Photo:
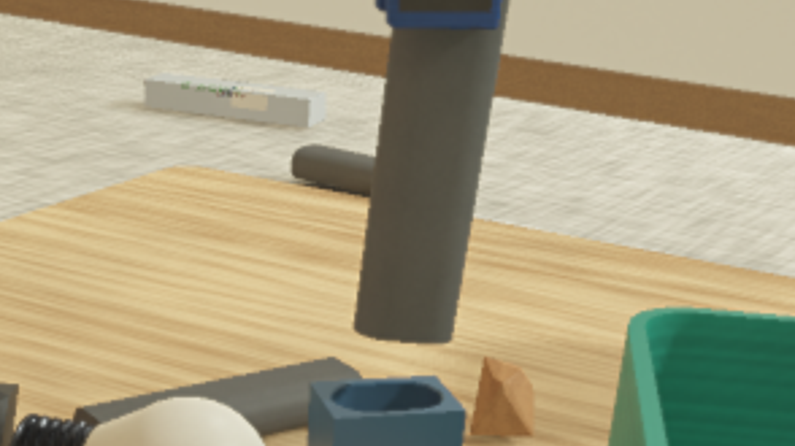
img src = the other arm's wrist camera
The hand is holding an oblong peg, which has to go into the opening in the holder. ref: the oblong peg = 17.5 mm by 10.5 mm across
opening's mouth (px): (386, 395)
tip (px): (402, 332)
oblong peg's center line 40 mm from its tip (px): (439, 90)
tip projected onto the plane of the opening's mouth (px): (397, 394)
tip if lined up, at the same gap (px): (391, 334)
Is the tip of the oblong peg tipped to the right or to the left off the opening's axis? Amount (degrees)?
left, 4 degrees
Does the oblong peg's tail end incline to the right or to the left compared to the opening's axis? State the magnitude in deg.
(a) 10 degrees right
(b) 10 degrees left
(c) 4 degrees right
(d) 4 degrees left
c
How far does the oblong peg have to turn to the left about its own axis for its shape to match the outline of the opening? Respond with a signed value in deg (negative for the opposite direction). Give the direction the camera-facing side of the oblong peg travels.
-11
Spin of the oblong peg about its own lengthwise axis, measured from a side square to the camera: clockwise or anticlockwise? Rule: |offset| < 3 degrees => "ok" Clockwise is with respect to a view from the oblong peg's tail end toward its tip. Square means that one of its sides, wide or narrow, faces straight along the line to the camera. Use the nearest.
anticlockwise
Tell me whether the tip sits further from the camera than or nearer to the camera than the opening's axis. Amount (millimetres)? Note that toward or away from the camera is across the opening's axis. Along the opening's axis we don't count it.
further, 1 mm
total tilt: 4 degrees
